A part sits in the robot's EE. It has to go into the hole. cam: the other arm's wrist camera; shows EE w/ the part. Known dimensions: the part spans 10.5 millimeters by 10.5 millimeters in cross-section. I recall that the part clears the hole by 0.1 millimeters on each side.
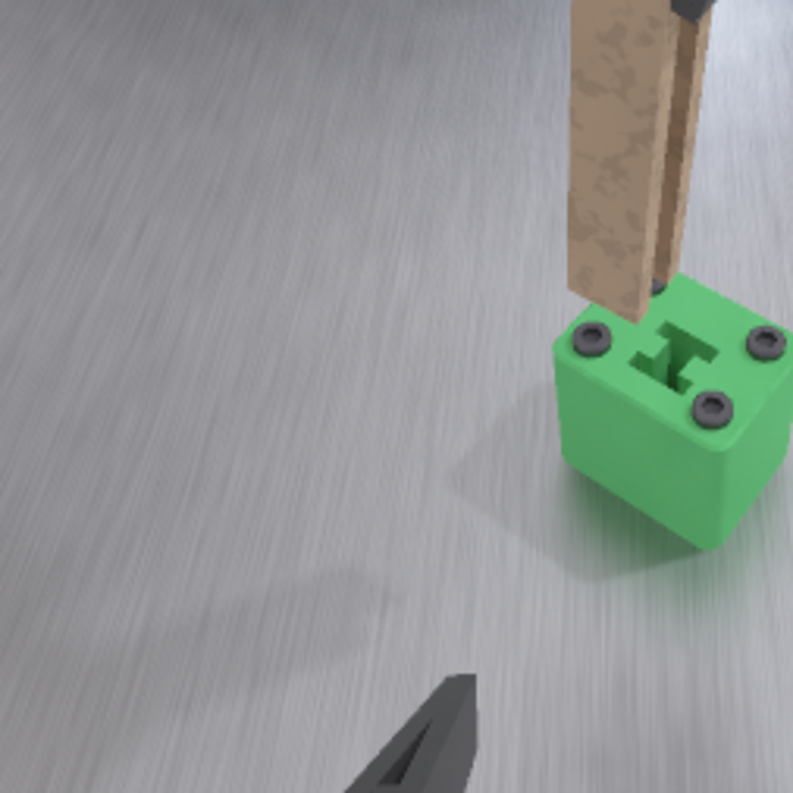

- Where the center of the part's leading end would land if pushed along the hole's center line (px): [625, 429]
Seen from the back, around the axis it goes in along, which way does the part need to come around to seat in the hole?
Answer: Clockwise
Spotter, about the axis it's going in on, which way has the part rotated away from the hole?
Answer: Counterclockwise
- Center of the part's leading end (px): [623, 280]
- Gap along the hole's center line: 34.4 mm
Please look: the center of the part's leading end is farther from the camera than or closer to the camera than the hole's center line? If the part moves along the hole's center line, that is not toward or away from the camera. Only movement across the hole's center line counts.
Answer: Closer
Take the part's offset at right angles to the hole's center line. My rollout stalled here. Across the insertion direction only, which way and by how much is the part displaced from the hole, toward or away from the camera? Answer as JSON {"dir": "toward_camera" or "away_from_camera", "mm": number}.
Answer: {"dir": "toward_camera", "mm": 13.6}
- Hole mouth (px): [673, 357]
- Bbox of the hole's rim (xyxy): [630, 321, 716, 394]
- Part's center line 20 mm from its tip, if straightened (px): [621, 169]
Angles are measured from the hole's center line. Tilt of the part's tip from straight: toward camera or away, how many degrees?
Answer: Away, 3°
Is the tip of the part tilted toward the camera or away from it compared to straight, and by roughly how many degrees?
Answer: Away from the camera, 3°
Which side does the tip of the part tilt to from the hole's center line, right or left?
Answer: Left
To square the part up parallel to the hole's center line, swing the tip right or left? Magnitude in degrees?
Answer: 3° right
